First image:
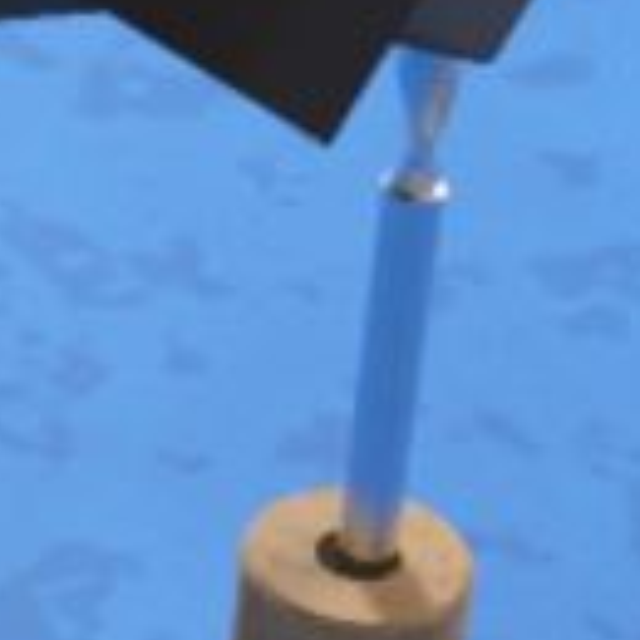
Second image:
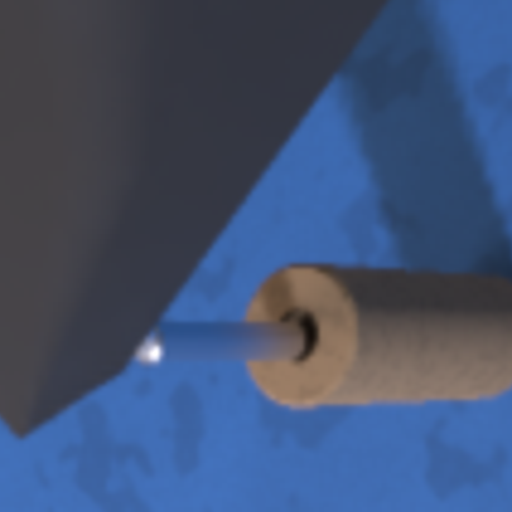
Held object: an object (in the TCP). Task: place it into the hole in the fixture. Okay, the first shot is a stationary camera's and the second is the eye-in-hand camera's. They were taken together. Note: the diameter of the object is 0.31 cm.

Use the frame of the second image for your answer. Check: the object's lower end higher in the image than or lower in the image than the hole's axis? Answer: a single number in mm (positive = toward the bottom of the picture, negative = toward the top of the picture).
0
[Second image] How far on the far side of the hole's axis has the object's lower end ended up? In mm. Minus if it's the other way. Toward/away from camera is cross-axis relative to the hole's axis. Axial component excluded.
0
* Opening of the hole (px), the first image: (358, 553)
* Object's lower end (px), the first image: (367, 546)
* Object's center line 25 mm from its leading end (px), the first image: (421, 131)
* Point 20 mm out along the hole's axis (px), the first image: (402, 226)
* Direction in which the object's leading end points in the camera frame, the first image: [-0.05, 0.84, 0.54]
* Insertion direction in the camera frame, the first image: [-0.05, 0.84, 0.54]
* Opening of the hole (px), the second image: (296, 335)
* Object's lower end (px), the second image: (291, 341)
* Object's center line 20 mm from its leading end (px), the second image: (159, 341)
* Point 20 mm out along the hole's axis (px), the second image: (164, 333)
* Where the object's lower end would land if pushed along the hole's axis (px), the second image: (292, 341)
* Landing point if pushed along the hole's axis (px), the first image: (366, 549)
